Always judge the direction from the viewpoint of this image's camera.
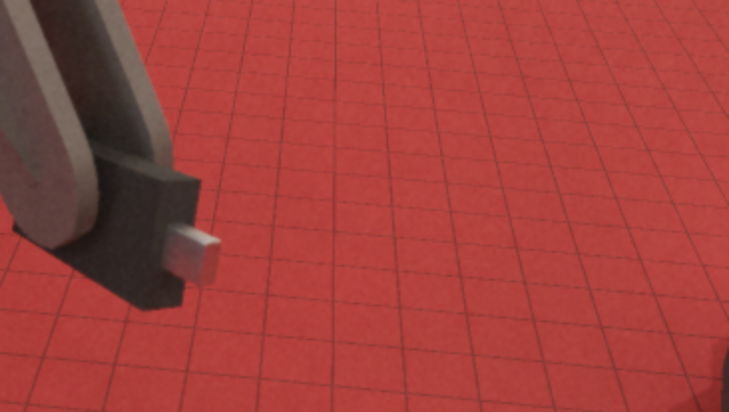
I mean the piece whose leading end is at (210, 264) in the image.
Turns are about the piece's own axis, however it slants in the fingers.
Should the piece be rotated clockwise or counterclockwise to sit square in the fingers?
counterclockwise

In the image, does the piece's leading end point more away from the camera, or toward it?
toward
